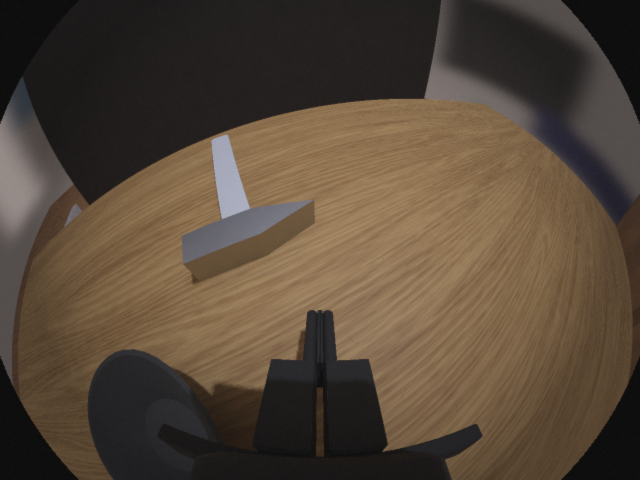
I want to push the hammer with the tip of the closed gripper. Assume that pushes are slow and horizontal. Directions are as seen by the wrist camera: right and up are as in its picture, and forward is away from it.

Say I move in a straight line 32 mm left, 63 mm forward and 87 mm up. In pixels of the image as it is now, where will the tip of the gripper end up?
[280, 186]

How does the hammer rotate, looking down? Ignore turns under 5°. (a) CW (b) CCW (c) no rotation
b

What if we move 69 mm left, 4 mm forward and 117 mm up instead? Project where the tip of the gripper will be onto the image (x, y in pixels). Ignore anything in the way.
[210, 122]

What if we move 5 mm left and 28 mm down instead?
[311, 367]

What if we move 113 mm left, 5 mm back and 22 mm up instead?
[139, 273]

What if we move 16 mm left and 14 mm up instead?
[288, 298]

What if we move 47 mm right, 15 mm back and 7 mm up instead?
[419, 317]
